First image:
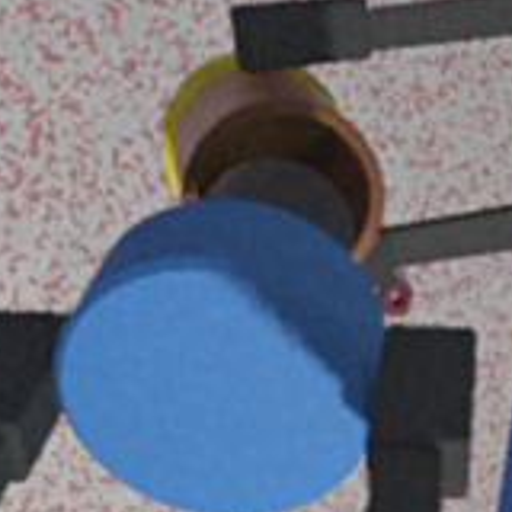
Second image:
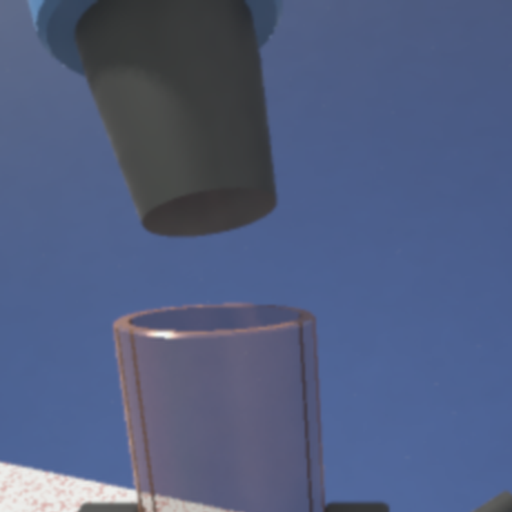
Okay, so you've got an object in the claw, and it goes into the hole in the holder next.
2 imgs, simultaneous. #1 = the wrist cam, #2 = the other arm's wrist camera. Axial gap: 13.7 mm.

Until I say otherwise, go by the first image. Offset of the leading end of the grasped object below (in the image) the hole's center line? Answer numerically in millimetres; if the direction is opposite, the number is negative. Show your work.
Tip at (278, 225), hole at (285, 200)
Gap along the axis ≈ 13.7 mm
Pushed straight in, it lands at (268, 203)
Its miss has a component of 1.3 px down in the image
Scale that way ≈ 7.14 px/mm
Offset = 1.3 / 7.14 = 0.2 mm
=> +0.2
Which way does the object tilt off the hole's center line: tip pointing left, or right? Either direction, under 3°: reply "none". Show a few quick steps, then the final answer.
Tip at (278, 225)
30 mm back along its center line: (232, 353)
If it were straight, that would be at (309, 289)
The difference has a component of 79.7 px left
At about 9.45 px/mm, that's 79.7 / 9.45 = 8.4 mm
Its back end leans asin(8.4 / 30) = 16° that way, so its tip points right
=> right
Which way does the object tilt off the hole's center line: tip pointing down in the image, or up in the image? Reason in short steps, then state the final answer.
Tip at (278, 225)
30 mm back along its center line: (232, 353)
If it were straight, that would be at (309, 289)
The difference has a component of 63.3 px down in the image
At about 8.89 px/mm, that's 63.3 / 8.89 = 7.1 mm
Its back end leans asin(7.1 / 30) = 14° that way, so its tip points up in the image
=> up
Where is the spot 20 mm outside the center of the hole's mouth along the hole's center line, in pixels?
(304, 234)
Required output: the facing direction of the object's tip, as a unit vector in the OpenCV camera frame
[0.01, -0.56, 0.83]
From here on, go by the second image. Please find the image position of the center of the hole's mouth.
(216, 317)
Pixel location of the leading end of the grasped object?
(210, 213)
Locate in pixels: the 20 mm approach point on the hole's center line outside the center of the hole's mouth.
(202, 164)
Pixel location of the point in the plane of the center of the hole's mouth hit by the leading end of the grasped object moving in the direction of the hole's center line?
(219, 314)
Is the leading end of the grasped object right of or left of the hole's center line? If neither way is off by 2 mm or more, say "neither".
neither
